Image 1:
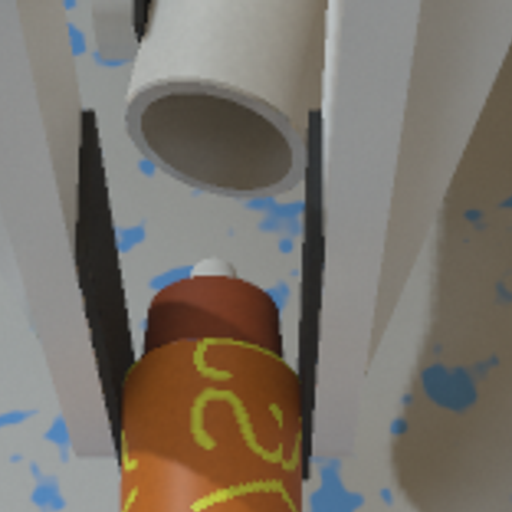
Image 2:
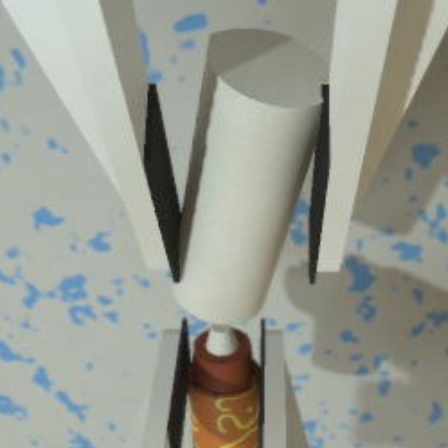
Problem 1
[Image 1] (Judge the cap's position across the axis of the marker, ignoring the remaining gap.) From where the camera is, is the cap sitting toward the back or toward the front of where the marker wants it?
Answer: front

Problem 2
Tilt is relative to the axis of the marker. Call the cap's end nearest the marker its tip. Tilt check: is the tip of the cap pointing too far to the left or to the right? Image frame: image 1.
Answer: left

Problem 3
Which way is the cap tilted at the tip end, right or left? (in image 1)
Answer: Left

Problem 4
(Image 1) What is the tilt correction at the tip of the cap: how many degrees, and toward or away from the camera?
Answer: 11° toward the camera

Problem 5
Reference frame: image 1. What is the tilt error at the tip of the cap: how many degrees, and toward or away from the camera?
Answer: 11° away from the camera
